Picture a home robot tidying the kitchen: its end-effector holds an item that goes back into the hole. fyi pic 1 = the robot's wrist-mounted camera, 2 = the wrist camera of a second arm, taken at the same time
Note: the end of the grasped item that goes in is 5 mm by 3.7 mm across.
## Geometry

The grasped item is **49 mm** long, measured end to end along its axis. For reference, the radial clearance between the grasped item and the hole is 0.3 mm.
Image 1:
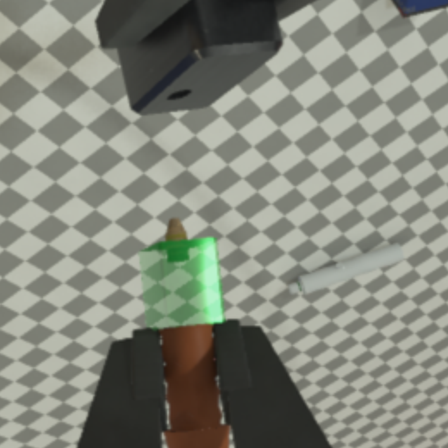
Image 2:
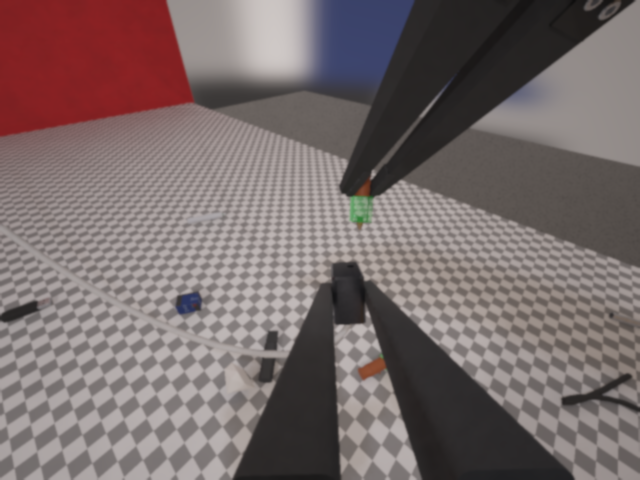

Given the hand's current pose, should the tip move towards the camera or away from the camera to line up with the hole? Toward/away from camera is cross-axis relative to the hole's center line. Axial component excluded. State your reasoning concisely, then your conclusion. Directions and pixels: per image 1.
Image 1: tip at (174, 218), hole at (179, 94)
Image 2: tip at (359, 229), hole at (350, 266)
Let g be the gap along the axis, d the offset away from image 1's camera, and s the offset to the right in image 1
s ≈ -6.0 mm
In image 1 it looks 21.4 mm out along the axis: 0.97 g + 0.25 d = 21.4
In image 2 it looks 6.5 mm across the axis (right is positive): -0.5 d - 0.86 s = 6.5
Solving: g = 22.8 mm, d = -2.7 mm
Answer: away

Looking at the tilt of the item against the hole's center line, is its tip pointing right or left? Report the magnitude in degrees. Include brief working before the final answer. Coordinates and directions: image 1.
Tip at (174, 218)
30 mm back along its center line: (191, 380)
If it were straight, that would be at (210, 377)
The difference has a component of 19.6 px left
At about 5.43 px/mm, that's 19.6 / 5.43 = 3.6 mm
Its back end leans asin(3.6 / 30) = 7° that way, so its tip points right
Answer: right, 7°
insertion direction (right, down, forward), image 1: [-0.22, -0.97, 0.02]
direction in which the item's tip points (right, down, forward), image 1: [-0.10, -0.99, 0.01]
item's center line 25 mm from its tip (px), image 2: (362, 188)
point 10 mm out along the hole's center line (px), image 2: (349, 250)
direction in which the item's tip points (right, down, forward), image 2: [-0.04, 0.99, 0.12]
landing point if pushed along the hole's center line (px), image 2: (360, 265)
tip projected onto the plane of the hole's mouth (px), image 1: (146, 98)

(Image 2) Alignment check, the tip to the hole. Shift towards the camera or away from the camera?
towards

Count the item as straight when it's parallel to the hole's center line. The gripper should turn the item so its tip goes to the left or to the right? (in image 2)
So the tip goes to the right.

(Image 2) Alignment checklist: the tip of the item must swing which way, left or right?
right
